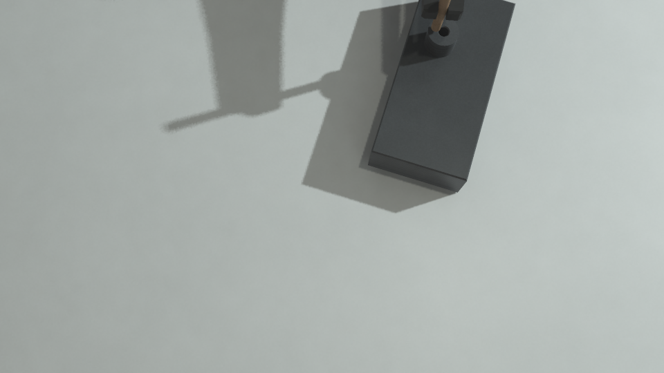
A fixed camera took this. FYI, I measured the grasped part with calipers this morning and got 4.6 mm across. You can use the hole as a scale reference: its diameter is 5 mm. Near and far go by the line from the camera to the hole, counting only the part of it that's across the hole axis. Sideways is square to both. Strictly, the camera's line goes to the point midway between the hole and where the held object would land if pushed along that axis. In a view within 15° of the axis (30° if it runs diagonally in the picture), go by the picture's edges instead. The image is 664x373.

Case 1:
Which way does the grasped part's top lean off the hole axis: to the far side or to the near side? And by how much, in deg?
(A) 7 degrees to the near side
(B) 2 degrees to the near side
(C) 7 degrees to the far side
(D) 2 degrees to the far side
A
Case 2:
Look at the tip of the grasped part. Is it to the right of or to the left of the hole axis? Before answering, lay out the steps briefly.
Tip at (435, 27), hole at (443, 31)
Gap along the axis ≈ 2.1 mm
Pushed straight in, it lands at (435, 29)
Its miss has a component of 8.8 px left
Scale that way ≈ 2.06 px/mm
Offset = 8.8 / 2.06 = 4.3 mm
So: left
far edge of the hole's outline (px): (445, 27)
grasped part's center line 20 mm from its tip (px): (441, 10)
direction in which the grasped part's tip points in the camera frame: [0.02, 0.14, 0.99]
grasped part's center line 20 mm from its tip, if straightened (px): (443, 6)
